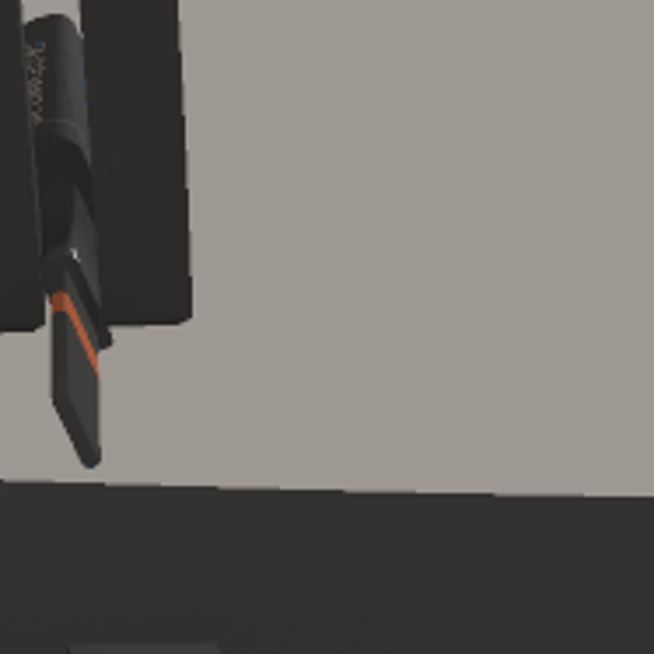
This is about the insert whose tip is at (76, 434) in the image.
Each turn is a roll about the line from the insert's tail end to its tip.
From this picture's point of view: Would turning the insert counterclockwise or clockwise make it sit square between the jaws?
Clockwise
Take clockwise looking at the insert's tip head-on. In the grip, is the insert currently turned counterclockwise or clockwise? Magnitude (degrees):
15° counterclockwise
